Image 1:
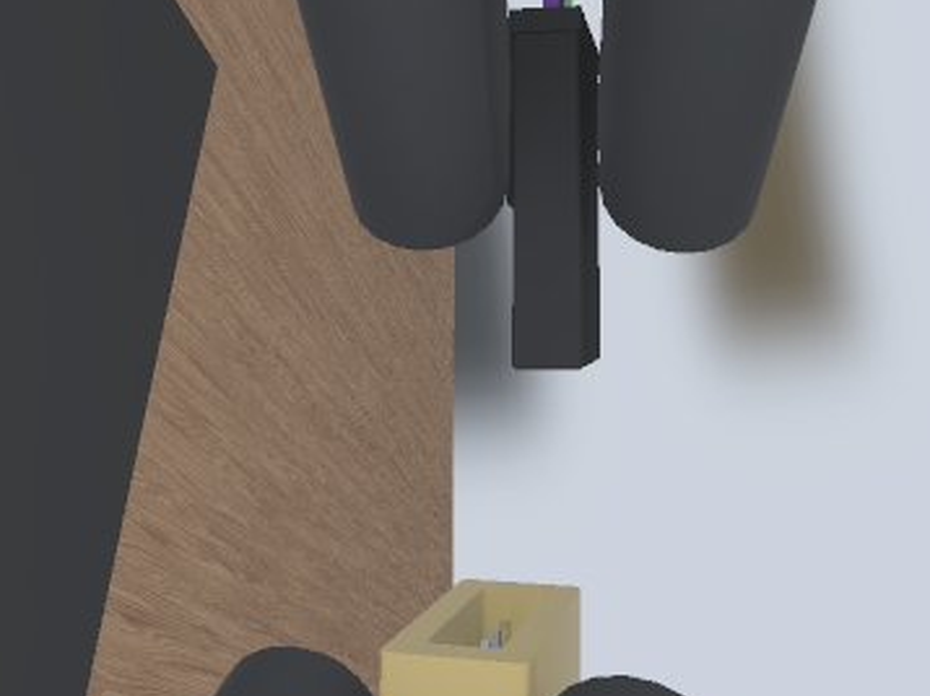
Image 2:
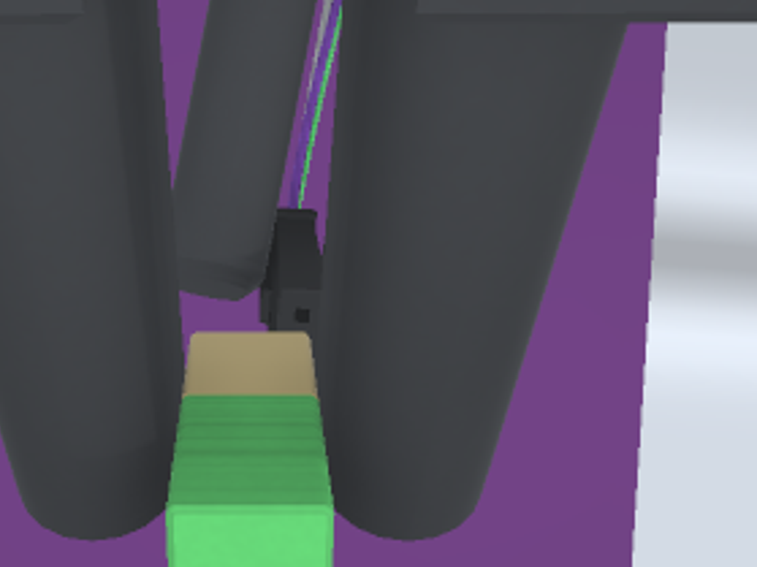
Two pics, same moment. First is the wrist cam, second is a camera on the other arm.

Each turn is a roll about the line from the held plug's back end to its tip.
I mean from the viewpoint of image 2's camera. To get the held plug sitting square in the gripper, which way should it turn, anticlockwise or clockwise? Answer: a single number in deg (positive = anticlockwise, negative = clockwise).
-8
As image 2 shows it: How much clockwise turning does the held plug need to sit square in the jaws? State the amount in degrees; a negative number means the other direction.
+8
